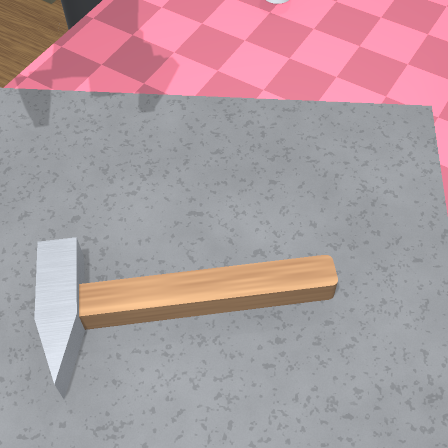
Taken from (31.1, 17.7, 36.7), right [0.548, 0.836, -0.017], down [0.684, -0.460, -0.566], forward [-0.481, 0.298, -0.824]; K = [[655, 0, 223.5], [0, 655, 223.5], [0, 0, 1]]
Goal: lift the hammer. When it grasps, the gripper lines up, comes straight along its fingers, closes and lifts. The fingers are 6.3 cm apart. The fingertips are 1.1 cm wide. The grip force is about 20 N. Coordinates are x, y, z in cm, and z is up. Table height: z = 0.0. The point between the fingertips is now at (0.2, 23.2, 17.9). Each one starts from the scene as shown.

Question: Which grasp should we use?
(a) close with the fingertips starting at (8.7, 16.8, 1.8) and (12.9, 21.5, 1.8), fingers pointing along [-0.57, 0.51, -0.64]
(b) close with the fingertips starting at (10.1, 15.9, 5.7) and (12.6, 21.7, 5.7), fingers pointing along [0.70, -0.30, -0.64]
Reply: (a)

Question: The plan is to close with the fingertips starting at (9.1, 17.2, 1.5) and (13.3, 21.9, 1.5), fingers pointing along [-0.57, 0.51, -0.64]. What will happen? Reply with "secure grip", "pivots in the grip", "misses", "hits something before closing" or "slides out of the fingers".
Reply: secure grip

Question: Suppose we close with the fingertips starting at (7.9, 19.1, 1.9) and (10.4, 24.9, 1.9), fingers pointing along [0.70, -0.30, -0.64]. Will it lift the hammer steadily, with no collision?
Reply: No

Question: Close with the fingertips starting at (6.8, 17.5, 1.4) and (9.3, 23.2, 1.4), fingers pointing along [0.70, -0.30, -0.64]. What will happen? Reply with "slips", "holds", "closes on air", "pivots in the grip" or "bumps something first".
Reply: holds

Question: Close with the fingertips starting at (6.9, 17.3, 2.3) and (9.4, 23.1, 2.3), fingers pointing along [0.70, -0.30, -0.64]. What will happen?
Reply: It's held firmly, and lifts cleanly.

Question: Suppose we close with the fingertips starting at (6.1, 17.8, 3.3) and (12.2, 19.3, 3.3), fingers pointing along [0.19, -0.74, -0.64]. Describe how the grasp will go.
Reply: The fingers miss it, and close on air.

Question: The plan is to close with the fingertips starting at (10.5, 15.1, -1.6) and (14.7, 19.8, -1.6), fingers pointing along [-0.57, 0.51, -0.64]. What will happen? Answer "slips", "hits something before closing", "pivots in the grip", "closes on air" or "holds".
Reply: hits something before closing

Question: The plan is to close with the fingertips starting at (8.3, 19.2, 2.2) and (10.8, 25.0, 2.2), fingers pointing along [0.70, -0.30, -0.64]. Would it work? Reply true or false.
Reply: false
